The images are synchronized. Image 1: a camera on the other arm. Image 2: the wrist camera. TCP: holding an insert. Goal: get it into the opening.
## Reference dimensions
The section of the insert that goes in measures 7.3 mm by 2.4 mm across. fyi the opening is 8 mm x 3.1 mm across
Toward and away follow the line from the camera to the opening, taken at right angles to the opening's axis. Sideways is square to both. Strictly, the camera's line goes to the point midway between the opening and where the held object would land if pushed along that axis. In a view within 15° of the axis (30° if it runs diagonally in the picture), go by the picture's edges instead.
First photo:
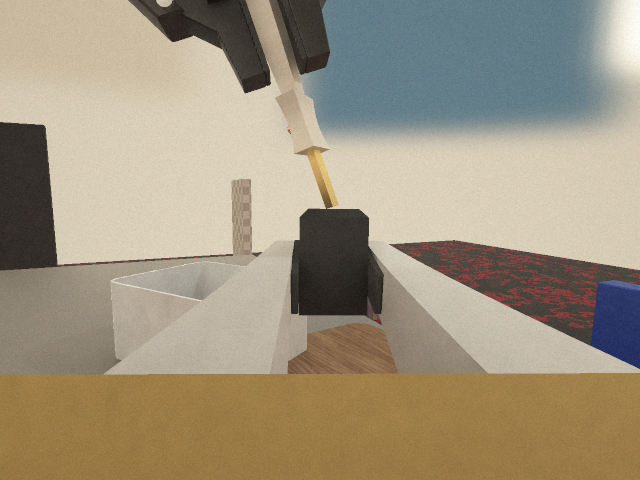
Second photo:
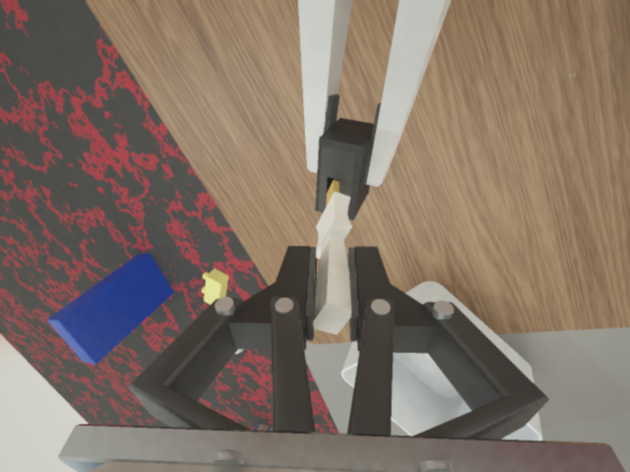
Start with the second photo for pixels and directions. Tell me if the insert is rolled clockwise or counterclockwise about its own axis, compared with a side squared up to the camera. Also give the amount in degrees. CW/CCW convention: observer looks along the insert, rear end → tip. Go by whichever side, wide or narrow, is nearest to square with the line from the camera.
24° clockwise
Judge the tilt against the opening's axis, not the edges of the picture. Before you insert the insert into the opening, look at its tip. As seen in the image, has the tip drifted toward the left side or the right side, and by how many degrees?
The left side, 18 degrees
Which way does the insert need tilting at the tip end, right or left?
Right
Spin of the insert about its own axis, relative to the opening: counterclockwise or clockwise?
Clockwise
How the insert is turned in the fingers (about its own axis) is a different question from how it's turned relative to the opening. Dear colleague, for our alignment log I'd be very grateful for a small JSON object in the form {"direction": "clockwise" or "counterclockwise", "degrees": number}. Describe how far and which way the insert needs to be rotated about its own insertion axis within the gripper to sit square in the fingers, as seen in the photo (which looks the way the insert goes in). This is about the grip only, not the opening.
{"direction": "counterclockwise", "degrees": 24}
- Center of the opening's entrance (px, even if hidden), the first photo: [337, 209]
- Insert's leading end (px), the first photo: [332, 206]
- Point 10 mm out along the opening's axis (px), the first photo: [337, 177]
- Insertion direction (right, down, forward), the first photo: [-0.01, 1.00, 0.08]
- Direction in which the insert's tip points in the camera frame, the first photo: [0.33, 0.94, 0.07]
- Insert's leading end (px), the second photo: [332, 187]
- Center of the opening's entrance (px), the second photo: [330, 186]
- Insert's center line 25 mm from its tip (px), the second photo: [332, 223]
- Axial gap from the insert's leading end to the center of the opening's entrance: 0.8 mm
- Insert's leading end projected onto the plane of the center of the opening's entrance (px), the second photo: [333, 186]
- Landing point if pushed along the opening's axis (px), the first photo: [332, 209]
